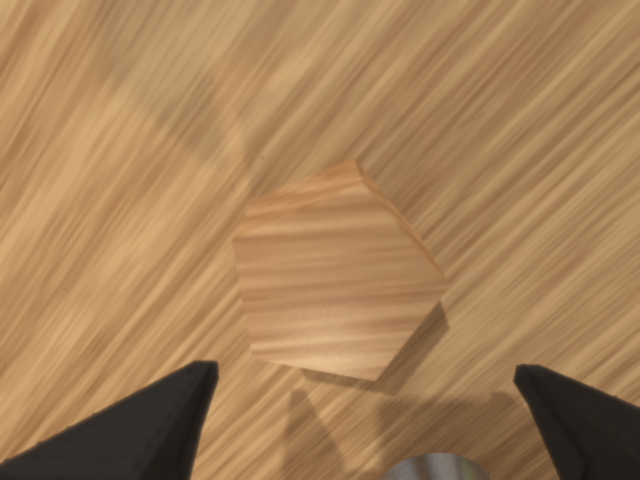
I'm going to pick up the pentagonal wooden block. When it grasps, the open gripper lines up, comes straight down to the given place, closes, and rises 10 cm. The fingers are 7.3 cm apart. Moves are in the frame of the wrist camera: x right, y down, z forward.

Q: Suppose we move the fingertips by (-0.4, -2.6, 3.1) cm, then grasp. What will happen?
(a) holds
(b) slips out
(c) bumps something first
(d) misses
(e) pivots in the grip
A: a

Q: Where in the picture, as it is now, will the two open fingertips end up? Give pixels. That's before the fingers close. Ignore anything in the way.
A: (228, 257) and (457, 260)

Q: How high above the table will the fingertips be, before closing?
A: 1.6 cm

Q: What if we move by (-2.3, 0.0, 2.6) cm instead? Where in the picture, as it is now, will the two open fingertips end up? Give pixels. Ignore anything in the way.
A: (164, 343) and (402, 346)

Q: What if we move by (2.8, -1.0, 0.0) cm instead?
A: (331, 327) and (626, 330)
